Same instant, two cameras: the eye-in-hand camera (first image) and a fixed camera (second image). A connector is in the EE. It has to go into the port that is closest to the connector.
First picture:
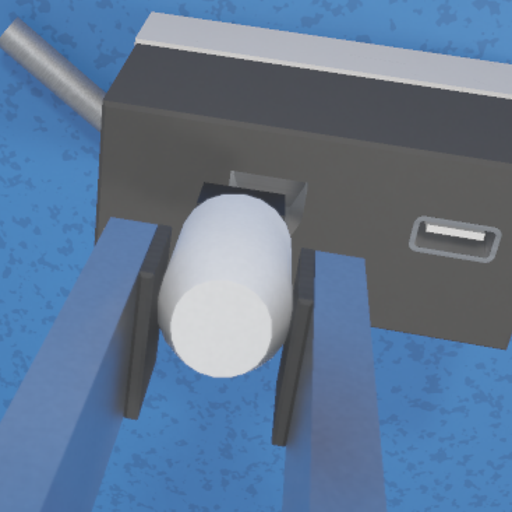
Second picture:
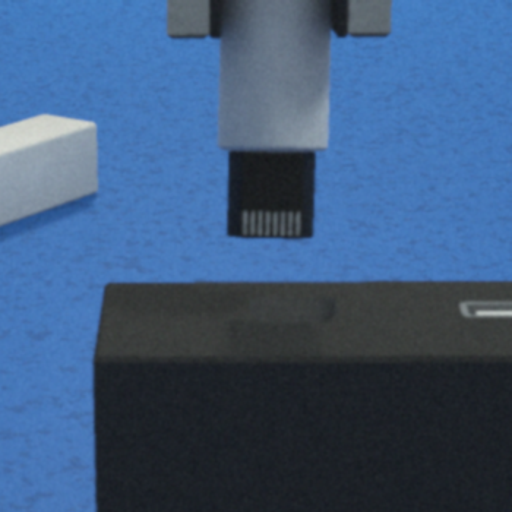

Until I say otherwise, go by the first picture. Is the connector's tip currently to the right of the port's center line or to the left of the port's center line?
left

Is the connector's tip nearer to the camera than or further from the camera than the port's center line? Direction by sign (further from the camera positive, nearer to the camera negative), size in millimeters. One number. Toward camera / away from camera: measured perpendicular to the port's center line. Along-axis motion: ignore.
-2.4

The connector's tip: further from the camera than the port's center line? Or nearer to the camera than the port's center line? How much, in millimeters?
nearer, 2.4 mm

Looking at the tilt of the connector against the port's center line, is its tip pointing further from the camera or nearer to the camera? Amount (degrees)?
further, 14°

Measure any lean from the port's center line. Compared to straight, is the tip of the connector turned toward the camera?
No

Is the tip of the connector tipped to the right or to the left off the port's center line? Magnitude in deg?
left, 1°

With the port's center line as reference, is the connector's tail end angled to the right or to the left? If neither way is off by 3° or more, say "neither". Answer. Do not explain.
neither
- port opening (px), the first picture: (264, 208)
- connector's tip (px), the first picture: (238, 224)
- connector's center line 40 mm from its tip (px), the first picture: (223, 317)
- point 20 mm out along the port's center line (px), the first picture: (253, 271)
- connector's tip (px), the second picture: (269, 236)
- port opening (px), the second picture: (293, 310)
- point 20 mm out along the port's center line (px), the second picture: (295, 183)
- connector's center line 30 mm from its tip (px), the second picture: (275, 37)
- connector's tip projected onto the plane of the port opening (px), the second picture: (269, 305)
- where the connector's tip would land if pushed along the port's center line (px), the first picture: (245, 192)

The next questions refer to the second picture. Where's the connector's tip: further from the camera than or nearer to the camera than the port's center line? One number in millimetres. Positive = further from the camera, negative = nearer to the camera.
2.4

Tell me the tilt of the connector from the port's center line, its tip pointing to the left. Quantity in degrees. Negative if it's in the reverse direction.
1
